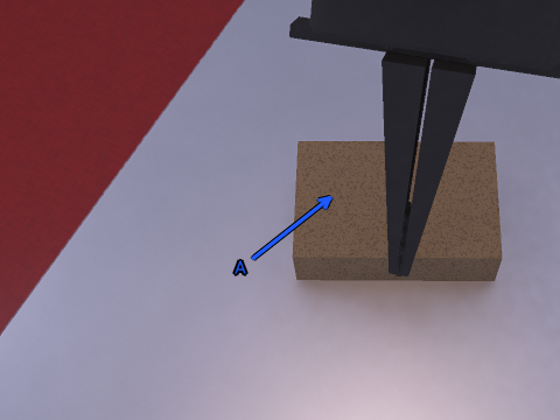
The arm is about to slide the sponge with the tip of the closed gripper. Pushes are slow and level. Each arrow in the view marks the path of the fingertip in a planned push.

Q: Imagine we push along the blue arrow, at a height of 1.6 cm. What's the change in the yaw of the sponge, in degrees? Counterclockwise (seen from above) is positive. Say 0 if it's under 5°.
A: -21
